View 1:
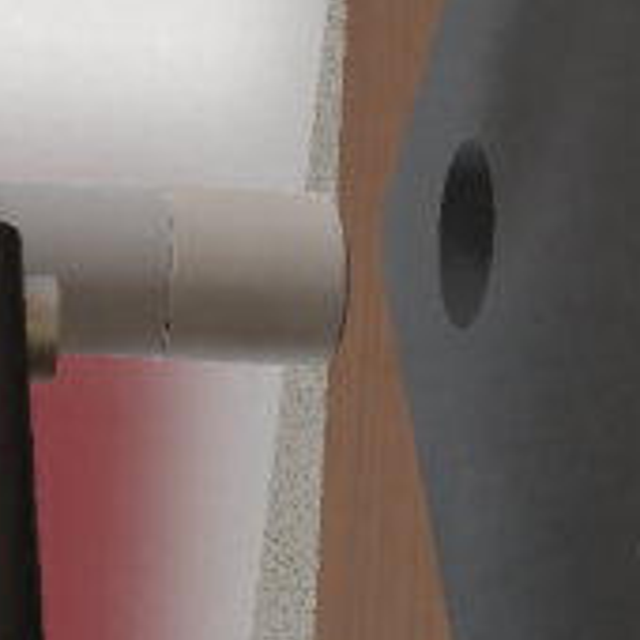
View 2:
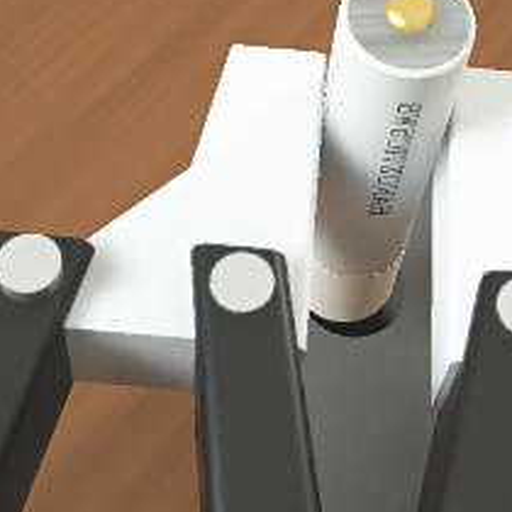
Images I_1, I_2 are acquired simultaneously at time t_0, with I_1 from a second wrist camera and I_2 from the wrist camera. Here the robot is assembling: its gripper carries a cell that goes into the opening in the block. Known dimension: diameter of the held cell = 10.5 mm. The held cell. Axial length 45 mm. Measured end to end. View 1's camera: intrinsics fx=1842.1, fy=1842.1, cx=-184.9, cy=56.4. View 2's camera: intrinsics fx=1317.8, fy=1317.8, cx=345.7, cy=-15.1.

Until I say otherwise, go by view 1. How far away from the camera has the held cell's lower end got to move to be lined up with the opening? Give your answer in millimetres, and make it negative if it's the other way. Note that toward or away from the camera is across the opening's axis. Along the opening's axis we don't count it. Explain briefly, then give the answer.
View 1: tip at (328, 280), opening at (464, 233)
View 2: tip at (342, 274), opening at (352, 287)
Let g be the gap along the axis, d the offset away from view 1's camera, and s the offset downward in view 1
s ≈ 3.4 mm
In view 1 it looks 7.6 mm out along the axis: 0.96 g + 0.27 d = 7.6
In view 2 it looks -1.3 mm across the axis (right is positive): -0.91 d - 0.41 s = -1.3
Solving: g = 7.9 mm, d = -0.1 mm
Answer: 0.1
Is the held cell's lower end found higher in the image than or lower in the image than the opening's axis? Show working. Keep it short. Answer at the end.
Tip at (328, 280), opening at (464, 233)
Gap along the axis ≈ 7.9 mm
Pushed straight in, it lands at (462, 290)
Its miss has a component of 56.8 px down in the image
Scale that way ≈ 16.66 px/mm
Offset = 56.8 / 16.66 = 3.4 mm
Answer: Lower
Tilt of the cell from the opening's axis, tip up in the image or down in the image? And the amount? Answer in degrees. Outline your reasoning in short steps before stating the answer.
Tip at (328, 280)
10 mm back along its center line: (162, 271)
If it were straight, that would be at (161, 267)
The difference has a component of 4.3 px down in the image
At about 16.56 px/mm, that's 4.3 / 16.56 = 0.3 mm
Its back end leans asin(0.3 / 10) = 2° that way, so its tip points up in the image
Answer: Up, 2 deg
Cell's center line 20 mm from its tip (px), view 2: (367, 176)
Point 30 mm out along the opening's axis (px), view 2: (387, 130)
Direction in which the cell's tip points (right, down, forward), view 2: [-0.12, 0.61, 0.78]
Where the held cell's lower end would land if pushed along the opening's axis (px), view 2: (334, 310)
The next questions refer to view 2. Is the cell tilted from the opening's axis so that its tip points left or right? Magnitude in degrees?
Left, 1 deg
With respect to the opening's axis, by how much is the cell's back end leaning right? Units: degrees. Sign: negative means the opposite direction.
1
